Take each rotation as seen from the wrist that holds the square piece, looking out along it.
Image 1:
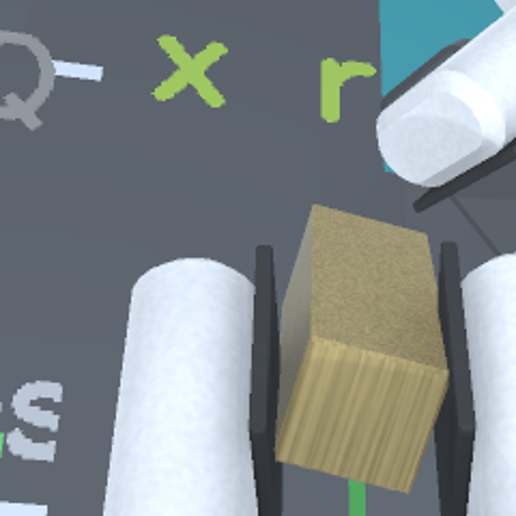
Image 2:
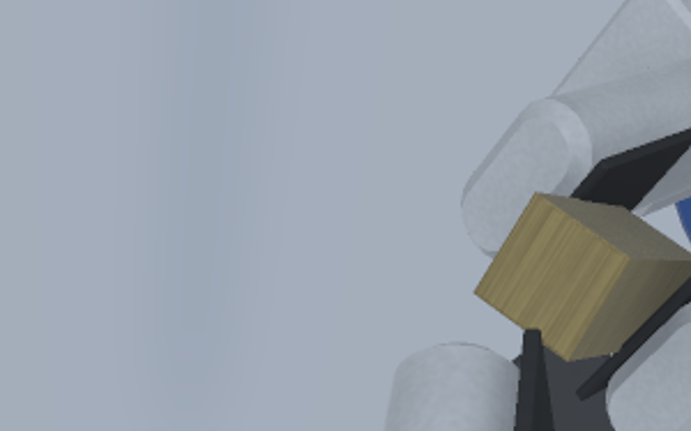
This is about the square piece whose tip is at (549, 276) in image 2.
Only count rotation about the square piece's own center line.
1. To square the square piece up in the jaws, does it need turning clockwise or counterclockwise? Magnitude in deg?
counterclockwise, 17.3°

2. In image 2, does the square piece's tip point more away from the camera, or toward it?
toward
